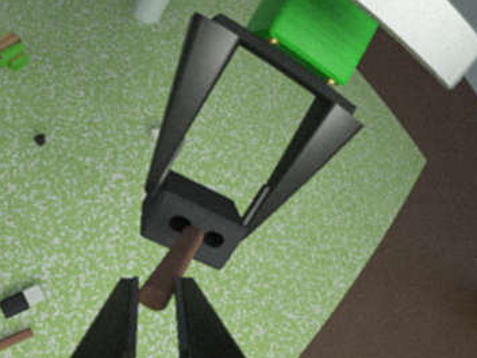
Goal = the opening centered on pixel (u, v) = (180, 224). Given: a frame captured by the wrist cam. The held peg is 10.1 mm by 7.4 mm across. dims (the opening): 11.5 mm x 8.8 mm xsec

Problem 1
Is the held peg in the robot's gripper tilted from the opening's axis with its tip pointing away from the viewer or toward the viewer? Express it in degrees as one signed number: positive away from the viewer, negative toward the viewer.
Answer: 16

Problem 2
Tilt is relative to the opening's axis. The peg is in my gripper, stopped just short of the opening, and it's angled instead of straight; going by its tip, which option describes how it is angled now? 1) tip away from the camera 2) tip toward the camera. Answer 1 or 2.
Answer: 1

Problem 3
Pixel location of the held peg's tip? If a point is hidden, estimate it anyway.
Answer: (193, 233)

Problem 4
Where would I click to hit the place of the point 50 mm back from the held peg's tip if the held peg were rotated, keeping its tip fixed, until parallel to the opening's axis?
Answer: (204, 294)

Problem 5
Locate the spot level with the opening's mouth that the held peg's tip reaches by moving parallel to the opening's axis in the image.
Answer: (193, 231)

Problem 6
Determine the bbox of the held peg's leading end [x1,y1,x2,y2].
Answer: [185, 226, 201, 240]

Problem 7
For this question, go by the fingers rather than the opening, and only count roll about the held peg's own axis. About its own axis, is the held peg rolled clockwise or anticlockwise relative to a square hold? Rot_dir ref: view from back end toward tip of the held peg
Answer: clockwise

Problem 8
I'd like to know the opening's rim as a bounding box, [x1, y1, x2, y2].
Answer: [169, 215, 191, 233]

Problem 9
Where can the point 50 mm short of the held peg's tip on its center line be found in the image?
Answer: (173, 265)

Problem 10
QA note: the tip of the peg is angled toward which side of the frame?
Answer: Right

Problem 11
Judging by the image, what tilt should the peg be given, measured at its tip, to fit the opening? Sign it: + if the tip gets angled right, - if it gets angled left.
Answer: -12°

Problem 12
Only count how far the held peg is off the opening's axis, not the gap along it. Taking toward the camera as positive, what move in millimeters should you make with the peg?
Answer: 5.3 mm

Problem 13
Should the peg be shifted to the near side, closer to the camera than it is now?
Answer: Yes

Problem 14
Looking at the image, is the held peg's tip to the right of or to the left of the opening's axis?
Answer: right

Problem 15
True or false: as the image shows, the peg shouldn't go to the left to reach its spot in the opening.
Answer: False

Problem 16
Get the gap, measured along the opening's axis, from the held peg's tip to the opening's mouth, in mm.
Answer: 2.0 mm
